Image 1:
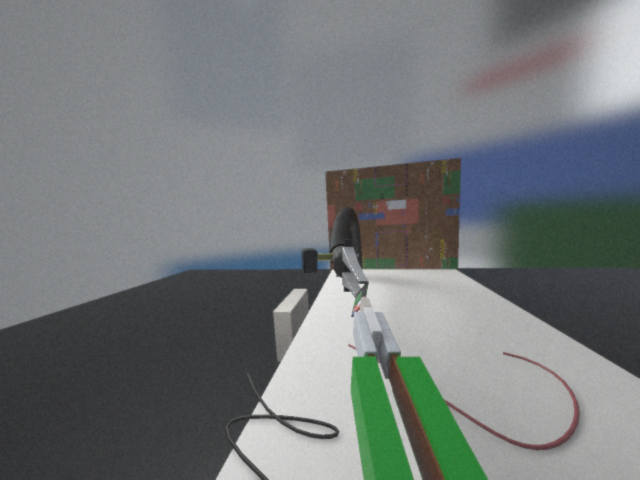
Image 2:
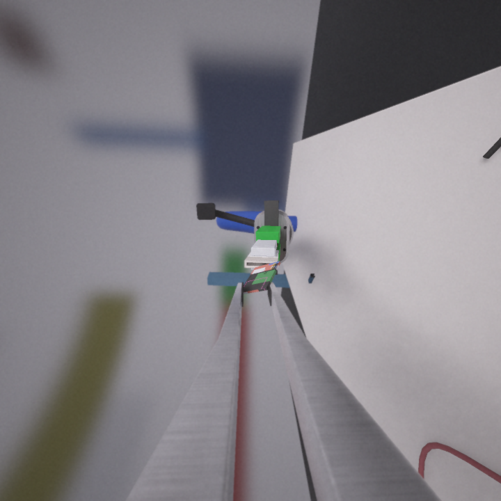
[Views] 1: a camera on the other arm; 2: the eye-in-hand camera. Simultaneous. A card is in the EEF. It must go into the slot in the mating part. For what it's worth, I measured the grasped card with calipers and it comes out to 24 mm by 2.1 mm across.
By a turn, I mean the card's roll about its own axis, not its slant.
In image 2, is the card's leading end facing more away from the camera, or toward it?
Away
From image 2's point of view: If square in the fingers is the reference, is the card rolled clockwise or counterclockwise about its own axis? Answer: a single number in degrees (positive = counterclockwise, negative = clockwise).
31
